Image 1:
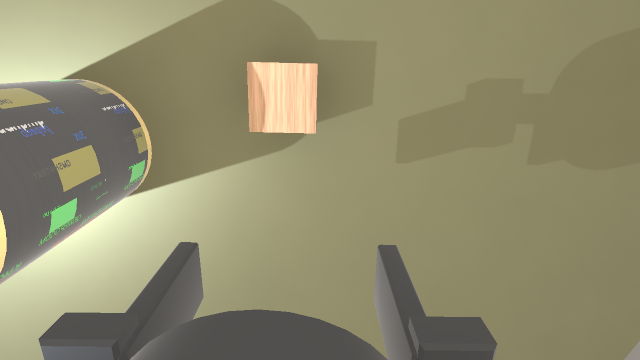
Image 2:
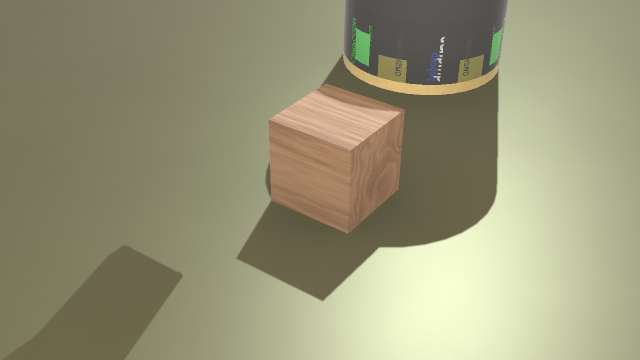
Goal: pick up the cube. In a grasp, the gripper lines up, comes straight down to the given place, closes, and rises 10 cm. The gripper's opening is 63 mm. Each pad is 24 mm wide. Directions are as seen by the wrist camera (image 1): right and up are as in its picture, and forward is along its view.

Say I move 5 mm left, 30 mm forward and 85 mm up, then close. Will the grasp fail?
Yes

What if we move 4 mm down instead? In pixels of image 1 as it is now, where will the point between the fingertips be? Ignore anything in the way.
(288, 280)

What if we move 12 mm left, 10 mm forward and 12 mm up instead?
(260, 232)

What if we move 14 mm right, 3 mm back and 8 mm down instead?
(328, 294)
